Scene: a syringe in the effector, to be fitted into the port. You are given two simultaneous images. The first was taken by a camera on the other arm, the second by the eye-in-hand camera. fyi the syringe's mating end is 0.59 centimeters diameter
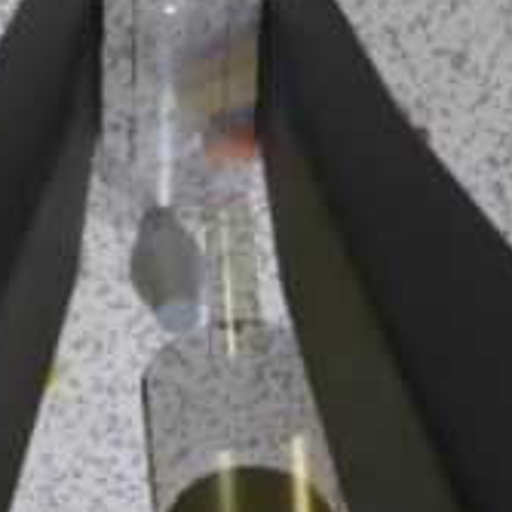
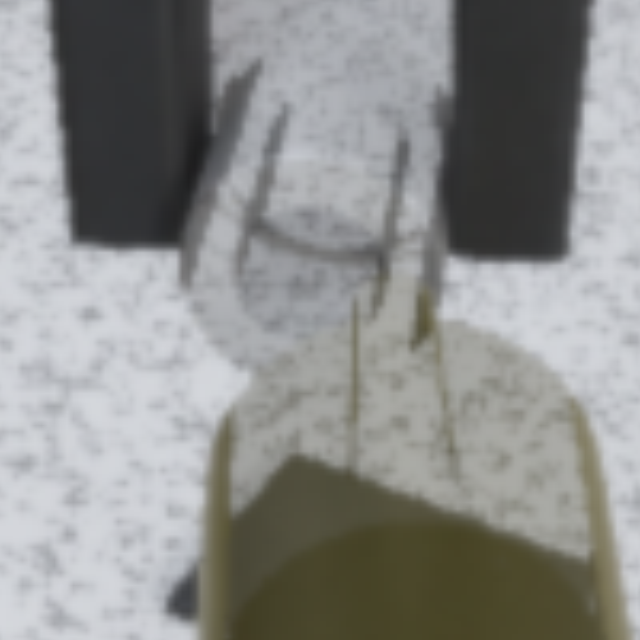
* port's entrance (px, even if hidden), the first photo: (176, 167)
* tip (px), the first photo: (226, 195)
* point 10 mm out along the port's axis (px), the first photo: (173, 254)
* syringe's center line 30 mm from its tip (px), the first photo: (243, 441)
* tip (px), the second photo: (393, 306)
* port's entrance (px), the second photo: (310, 276)
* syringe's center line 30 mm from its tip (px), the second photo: (408, 570)
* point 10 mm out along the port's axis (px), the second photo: (293, 350)
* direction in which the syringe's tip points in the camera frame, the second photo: [0.04, -0.39, 0.92]
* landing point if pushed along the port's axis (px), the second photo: (397, 283)
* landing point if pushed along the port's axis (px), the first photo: (227, 167)

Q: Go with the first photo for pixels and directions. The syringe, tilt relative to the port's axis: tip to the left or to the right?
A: left

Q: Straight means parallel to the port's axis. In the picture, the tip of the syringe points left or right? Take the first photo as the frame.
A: left
